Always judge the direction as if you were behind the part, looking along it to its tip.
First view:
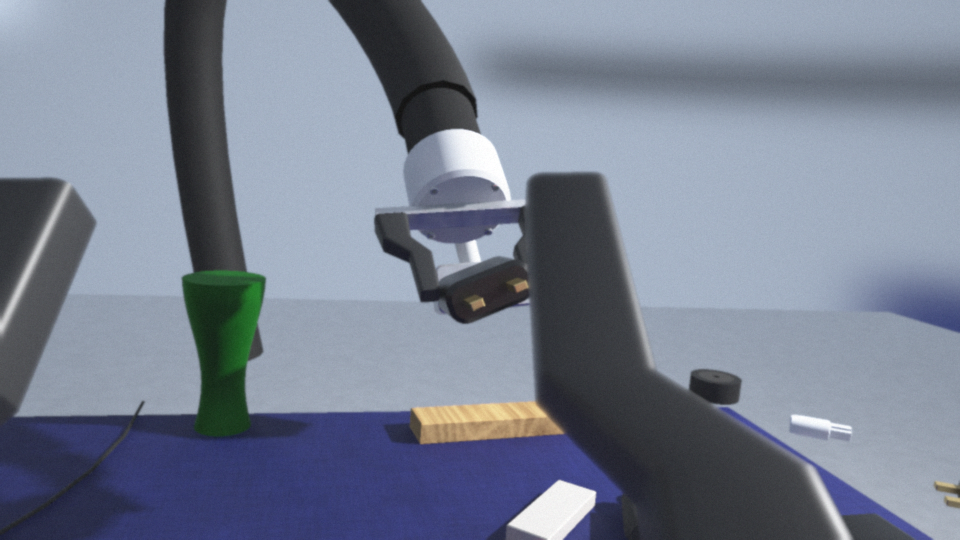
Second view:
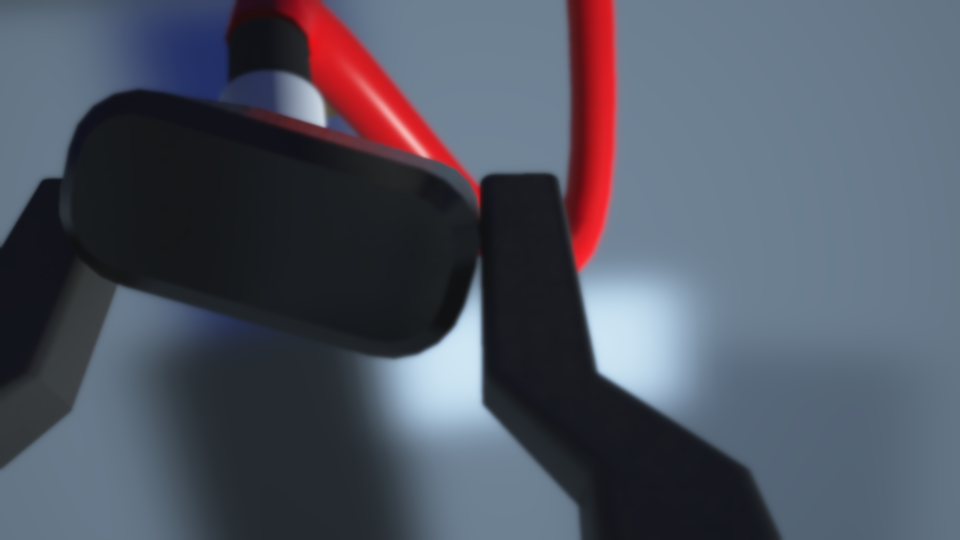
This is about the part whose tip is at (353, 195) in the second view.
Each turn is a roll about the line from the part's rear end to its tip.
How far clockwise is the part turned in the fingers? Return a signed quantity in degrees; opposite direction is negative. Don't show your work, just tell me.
17.1
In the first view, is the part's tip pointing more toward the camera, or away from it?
toward
